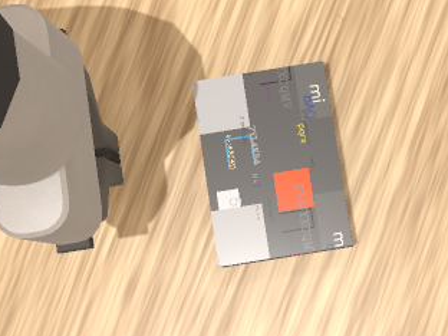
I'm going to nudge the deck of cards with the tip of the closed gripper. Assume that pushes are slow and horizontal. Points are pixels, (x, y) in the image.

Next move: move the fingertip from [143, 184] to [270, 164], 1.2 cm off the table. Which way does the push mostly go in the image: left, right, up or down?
right

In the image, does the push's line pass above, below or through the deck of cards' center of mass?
Through it

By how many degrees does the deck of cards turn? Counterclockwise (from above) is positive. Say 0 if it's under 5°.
0
